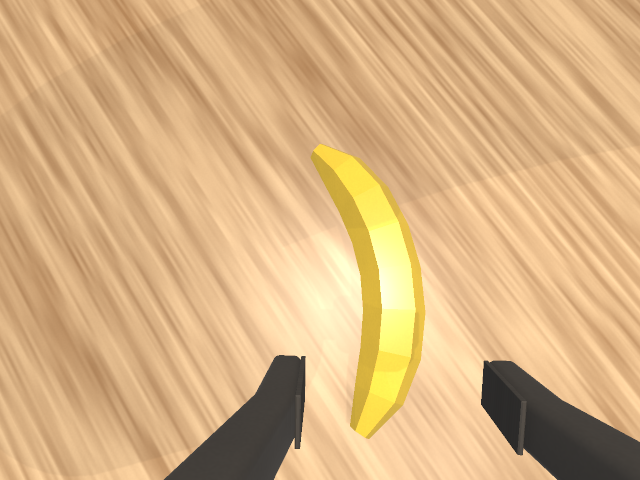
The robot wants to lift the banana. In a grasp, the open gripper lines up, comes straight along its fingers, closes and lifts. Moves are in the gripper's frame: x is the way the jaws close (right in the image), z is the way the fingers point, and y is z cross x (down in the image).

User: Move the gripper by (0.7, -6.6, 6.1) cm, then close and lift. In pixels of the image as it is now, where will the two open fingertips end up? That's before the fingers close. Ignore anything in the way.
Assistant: (333, 156) and (456, 159)

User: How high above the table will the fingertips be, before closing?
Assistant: 3.3 cm

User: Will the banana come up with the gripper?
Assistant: No.
